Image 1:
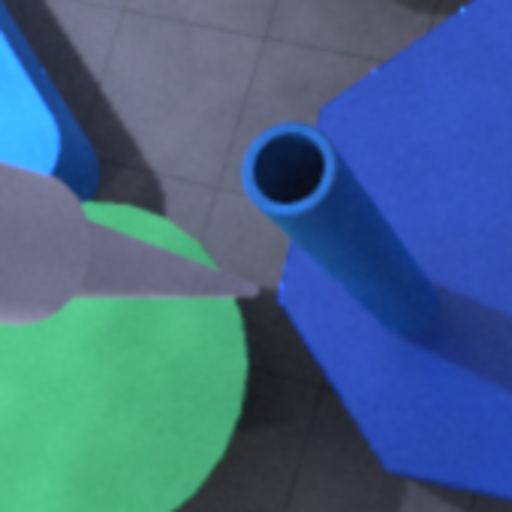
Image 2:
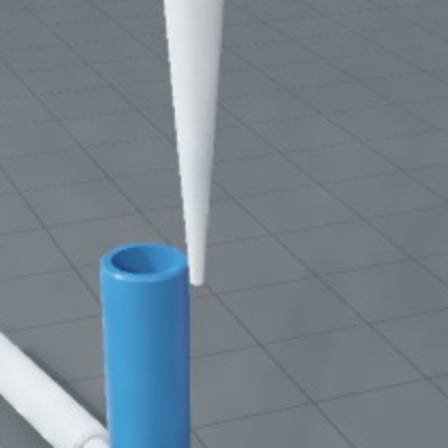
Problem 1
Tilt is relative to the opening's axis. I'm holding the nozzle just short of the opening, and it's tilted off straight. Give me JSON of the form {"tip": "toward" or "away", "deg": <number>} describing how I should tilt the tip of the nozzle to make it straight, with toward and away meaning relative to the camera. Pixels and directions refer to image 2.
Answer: {"tip": "toward", "deg": 9}
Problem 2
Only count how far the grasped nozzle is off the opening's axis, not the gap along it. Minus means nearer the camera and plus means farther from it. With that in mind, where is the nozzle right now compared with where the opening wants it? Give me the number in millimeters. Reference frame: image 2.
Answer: -14 mm
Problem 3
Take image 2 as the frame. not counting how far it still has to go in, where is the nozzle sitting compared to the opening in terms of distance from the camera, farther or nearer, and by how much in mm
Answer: nearer, 14 mm
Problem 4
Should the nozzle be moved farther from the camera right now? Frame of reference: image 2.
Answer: Yes
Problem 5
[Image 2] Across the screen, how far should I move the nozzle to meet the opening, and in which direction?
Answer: 7 mm to the left
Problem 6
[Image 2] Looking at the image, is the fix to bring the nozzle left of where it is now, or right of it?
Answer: The fix is to bring it left.
